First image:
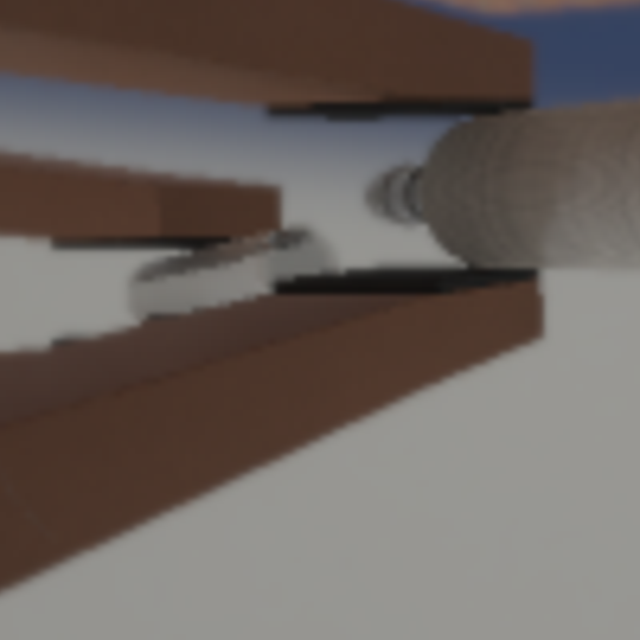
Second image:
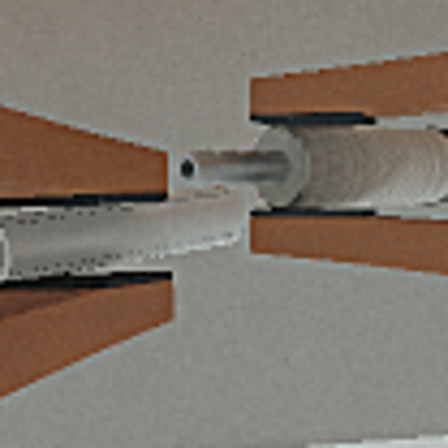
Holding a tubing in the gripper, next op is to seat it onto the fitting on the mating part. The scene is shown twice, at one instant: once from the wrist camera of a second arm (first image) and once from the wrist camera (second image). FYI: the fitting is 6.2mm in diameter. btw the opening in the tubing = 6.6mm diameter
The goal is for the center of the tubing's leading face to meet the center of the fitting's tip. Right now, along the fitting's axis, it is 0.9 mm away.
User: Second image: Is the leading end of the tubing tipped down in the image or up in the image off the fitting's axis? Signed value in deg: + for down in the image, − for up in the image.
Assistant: -5
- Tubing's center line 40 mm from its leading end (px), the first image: (167,295)
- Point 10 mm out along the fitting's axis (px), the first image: (344,198)
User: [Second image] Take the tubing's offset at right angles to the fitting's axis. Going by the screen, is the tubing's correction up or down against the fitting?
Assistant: The correction is up on the screen.
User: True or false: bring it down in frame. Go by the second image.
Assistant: False
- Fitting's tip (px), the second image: (187,169)
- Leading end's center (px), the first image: (299,270)
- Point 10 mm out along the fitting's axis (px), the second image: (138,169)
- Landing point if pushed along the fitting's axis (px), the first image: (303,271)
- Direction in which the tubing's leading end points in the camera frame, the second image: [0.70, -0.12, 0.70]
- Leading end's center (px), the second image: (226,214)
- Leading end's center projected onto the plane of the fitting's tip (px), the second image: (230,214)
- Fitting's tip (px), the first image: (387,196)
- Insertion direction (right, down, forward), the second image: [0.69, -0.04, 0.73]
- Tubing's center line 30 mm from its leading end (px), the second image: (62,240)
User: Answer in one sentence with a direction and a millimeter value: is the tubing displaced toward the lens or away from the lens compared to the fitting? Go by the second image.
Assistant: It is displaced 9.4 mm toward the lens.
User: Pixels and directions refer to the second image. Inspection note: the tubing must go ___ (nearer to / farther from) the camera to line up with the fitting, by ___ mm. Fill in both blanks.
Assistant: Farther from, 9.4 mm
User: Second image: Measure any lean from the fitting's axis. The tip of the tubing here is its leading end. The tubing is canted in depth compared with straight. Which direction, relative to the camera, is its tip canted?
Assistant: Toward the camera
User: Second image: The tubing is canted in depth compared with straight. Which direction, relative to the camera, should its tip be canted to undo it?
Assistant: Away from the camera
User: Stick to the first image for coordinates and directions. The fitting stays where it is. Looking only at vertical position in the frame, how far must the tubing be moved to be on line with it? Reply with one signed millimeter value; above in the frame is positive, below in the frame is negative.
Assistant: +7.4 mm
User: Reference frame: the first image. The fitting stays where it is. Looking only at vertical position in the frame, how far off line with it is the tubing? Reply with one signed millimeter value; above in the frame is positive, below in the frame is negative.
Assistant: -7.4 mm
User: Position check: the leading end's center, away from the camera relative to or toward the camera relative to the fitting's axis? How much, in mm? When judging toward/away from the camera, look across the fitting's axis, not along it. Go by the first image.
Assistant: Toward, 9.2 mm
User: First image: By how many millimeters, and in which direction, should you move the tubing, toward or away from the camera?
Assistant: 9.2 mm away from the camera
